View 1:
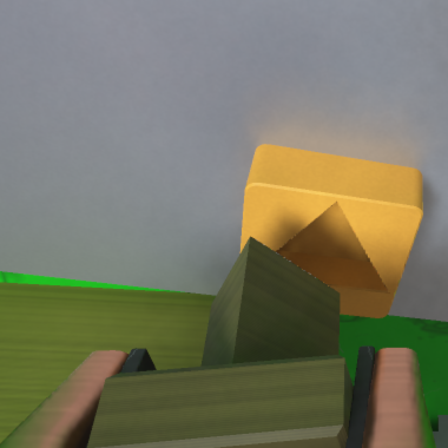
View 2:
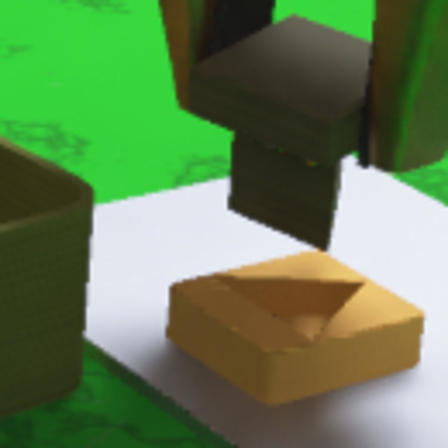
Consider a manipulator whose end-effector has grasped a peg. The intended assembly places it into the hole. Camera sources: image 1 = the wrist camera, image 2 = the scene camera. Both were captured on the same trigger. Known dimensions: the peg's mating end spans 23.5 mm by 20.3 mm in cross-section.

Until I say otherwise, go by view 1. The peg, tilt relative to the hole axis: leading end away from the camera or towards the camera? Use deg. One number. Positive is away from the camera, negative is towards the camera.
-5
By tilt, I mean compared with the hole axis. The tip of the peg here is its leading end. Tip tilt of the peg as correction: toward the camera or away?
As correction, the tip should be tilted 5° away from the camera.
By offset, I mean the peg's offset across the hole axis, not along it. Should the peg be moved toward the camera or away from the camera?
away from the camera
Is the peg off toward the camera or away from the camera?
toward the camera
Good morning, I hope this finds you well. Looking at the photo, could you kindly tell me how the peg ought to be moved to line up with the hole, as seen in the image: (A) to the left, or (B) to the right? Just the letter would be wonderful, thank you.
B
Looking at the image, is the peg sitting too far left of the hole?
Yes
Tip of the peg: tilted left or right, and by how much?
Left by 4°
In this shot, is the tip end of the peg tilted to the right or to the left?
It's tilted to the left.
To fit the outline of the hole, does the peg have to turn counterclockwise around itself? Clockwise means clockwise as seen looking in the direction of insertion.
No
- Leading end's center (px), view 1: (269, 273)
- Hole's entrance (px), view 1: (324, 259)
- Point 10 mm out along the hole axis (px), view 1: (319, 301)
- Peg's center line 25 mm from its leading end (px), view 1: (253, 415)
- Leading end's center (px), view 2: (298, 222)
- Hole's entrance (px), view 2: (296, 298)
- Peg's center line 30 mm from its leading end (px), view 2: (309, 82)
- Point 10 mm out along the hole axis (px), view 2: (302, 249)
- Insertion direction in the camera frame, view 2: [-0.04, 0.93, 0.36]
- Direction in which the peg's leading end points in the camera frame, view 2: [0.01, 0.89, 0.46]
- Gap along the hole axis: 10.2 mm
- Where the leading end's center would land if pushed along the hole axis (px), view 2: (293, 271)
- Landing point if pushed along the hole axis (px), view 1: (277, 230)
